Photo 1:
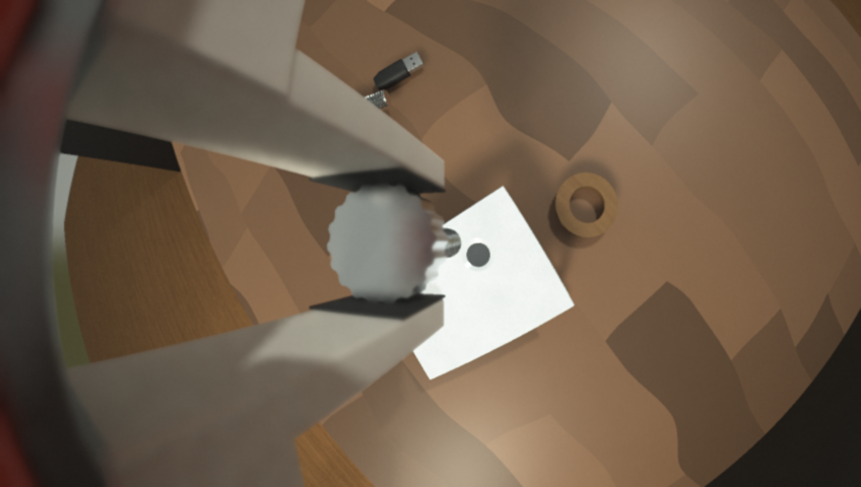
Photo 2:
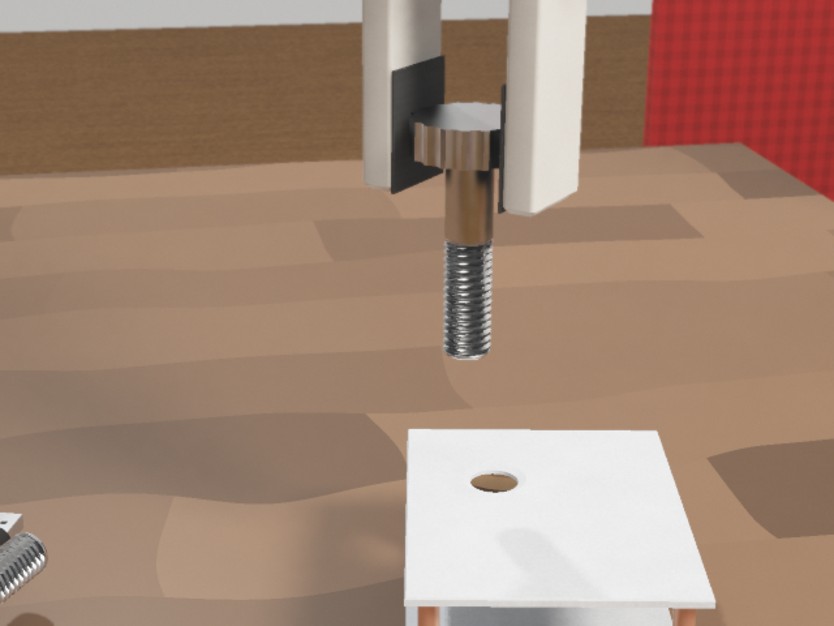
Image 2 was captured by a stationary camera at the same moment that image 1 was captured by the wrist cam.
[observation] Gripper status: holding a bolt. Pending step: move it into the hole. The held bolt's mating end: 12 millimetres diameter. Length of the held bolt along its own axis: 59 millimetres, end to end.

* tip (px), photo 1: (447, 243)
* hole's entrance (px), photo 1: (477, 254)
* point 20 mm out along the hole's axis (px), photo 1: (469, 256)
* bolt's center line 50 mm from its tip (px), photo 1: (393, 243)
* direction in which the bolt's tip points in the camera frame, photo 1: [0.33, 0.00, 0.95]
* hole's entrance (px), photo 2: (494, 477)
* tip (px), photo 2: (466, 351)
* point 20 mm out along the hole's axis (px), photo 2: (496, 406)
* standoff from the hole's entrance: 35.5 mm
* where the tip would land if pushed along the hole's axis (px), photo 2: (464, 480)
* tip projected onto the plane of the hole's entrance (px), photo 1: (467, 243)

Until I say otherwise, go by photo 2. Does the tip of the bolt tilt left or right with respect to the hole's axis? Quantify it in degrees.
0.0 degrees

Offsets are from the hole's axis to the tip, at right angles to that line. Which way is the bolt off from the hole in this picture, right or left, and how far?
Left, 7.7 mm

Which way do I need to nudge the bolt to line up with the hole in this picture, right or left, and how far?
Right, 7.7 mm
